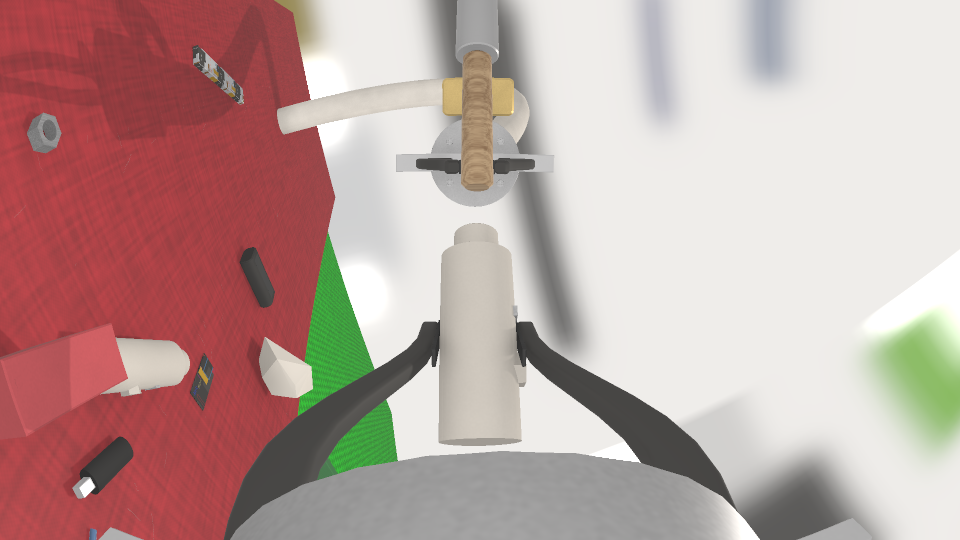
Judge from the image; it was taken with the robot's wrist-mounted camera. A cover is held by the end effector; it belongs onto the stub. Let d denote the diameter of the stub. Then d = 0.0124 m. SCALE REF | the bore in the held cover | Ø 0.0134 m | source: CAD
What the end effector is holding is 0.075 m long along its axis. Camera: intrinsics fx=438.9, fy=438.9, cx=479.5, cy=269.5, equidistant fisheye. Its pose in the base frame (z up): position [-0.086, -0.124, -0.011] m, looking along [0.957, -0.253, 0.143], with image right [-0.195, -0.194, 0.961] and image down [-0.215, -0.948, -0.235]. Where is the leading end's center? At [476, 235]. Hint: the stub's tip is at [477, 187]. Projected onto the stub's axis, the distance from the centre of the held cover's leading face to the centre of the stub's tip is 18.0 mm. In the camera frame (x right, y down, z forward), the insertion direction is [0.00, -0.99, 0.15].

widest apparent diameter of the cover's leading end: 43 px
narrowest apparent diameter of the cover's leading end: 24 px
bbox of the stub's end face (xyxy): [465, 183, 489, 191]
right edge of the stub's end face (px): [489, 187]
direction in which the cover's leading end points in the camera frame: [-0.02, -0.88, 0.48]
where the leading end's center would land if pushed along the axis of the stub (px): [476, 189]
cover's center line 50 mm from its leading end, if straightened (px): [476, 370]
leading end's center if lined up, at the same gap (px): [477, 233]
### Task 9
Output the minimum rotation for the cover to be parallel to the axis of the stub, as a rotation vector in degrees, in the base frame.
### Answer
[-3, -4, 19]
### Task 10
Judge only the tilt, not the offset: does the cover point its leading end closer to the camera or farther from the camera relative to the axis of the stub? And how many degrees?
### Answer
farther, 20°
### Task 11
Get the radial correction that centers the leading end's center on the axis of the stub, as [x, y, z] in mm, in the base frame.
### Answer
[-2.5, 1.0, 0.1]
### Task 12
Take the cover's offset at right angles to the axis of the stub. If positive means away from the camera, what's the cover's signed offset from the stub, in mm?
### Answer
+2.6 mm
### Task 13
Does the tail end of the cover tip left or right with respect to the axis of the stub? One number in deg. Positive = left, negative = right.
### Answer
-1
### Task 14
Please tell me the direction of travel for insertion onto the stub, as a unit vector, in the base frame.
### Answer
[0.36, 0.90, 0.25]
